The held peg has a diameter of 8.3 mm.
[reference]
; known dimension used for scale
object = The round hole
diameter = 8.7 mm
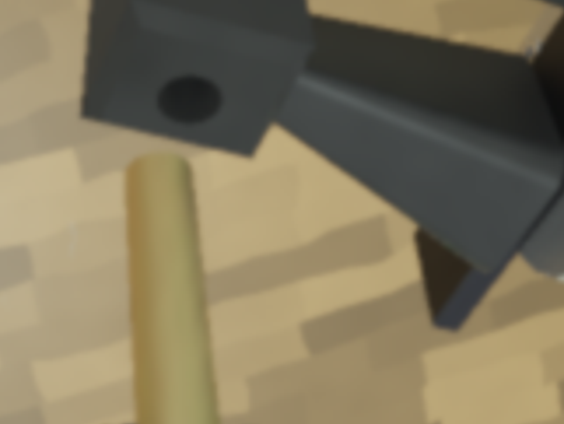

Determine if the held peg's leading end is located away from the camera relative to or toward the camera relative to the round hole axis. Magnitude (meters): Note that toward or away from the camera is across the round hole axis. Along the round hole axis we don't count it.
toward, 0.0023 m
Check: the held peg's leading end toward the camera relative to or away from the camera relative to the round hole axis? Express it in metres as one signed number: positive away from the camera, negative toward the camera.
-0.0023
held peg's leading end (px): (158, 174)
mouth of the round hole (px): (189, 100)
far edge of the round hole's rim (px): (189, 123)
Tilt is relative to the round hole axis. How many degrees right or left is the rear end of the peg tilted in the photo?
3.7° right.
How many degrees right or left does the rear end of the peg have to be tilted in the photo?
3.7° left.
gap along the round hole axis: 0.0148 m
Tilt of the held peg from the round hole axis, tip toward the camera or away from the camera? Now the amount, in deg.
toward, 3.2 deg
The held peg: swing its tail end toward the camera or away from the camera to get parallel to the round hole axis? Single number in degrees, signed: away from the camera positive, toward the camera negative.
-3.2
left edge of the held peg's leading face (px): (123, 176)
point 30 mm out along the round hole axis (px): (194, 294)
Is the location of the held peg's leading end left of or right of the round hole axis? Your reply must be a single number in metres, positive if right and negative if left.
-0.0040
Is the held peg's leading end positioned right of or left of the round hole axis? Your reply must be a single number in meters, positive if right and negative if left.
-0.0040
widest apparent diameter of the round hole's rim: 66 px
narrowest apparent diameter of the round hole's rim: 48 px
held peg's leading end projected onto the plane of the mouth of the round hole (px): (159, 87)
